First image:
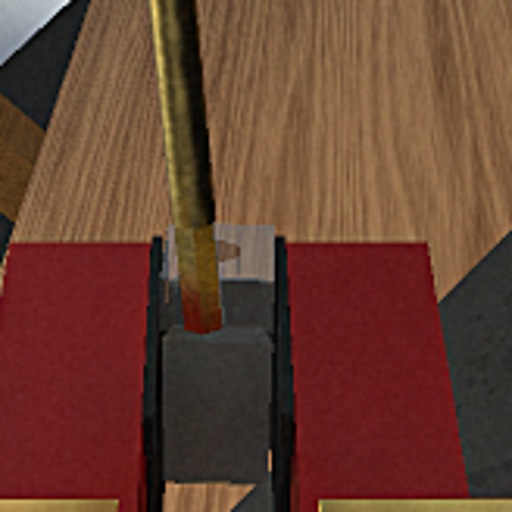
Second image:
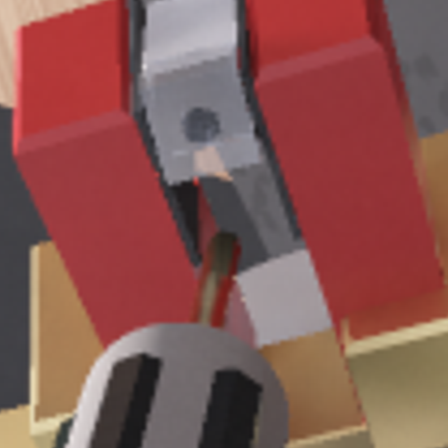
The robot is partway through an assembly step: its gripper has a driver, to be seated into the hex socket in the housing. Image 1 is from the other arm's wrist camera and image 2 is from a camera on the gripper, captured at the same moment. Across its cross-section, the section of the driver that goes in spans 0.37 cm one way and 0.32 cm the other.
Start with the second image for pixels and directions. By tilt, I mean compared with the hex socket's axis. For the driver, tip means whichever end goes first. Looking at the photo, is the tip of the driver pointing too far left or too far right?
It's pointing too far right.

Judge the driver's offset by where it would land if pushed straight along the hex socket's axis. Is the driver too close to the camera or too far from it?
Too far

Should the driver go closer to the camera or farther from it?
Closer

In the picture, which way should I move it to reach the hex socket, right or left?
left

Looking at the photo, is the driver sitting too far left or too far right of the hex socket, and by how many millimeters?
Too far right, 2.9 mm

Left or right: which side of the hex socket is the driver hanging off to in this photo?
right
